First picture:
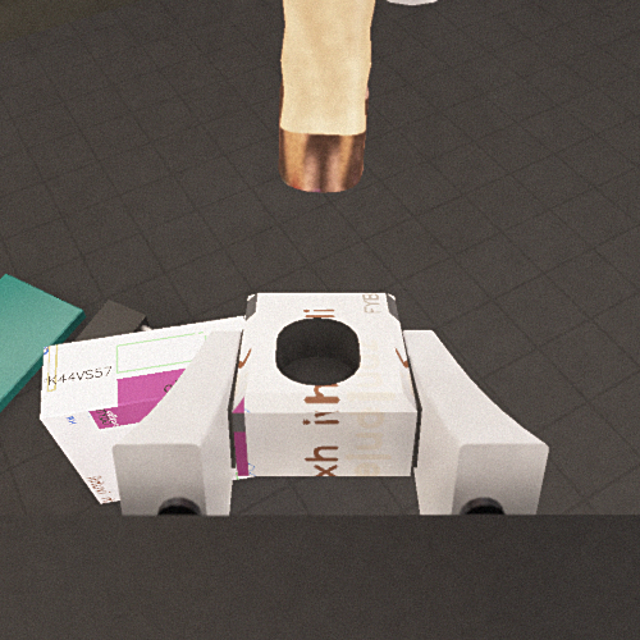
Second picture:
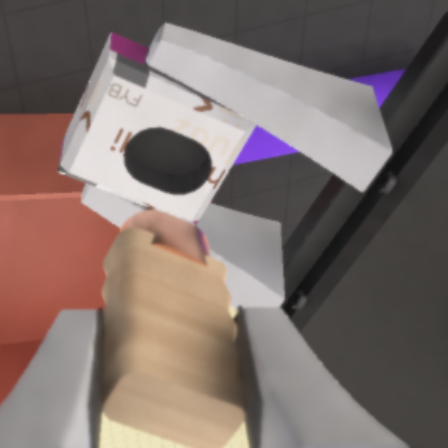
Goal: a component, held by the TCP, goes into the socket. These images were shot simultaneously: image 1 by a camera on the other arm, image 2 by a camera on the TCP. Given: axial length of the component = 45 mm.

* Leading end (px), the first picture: (320, 170)
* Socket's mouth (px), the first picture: (317, 349)
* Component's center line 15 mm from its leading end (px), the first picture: (325, 62)
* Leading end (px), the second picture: (163, 241)
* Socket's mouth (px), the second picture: (167, 162)
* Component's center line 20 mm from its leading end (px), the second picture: (167, 307)
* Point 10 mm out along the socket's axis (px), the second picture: (168, 186)
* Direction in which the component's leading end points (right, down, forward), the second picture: [0.00, -0.60, 0.80]
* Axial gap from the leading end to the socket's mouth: 30.9 mm
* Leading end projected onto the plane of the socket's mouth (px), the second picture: (160, 158)
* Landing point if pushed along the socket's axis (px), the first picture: (318, 343)
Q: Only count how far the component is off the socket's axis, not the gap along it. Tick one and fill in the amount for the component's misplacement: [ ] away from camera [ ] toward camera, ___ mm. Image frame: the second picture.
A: Toward camera, 1.0 mm
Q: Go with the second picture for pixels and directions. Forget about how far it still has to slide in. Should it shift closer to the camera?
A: No
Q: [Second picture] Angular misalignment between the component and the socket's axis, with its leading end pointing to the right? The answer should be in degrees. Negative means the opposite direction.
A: -1
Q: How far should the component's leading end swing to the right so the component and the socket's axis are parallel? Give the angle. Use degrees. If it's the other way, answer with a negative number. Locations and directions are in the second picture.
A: 1
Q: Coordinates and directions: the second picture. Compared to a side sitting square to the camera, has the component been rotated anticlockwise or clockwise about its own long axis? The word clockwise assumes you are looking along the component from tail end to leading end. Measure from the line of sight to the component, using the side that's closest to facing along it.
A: Clockwise
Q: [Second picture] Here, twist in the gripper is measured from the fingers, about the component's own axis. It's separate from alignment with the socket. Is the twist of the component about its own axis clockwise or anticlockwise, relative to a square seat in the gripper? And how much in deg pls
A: Clockwise, 27 degrees
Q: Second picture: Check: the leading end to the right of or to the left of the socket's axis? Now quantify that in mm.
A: Left, 1.5 mm
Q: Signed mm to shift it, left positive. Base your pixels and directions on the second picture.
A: -1.5 mm
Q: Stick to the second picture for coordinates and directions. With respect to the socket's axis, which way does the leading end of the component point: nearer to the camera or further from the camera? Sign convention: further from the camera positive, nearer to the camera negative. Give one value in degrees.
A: 2
